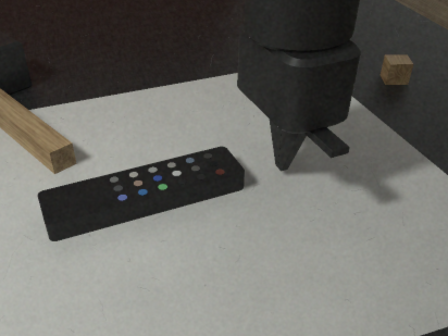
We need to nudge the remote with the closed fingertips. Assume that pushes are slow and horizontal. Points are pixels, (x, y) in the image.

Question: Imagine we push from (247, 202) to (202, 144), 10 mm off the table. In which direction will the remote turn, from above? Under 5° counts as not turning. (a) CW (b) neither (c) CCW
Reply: c

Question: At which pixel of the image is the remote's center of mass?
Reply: (143, 190)

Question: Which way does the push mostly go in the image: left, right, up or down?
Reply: up
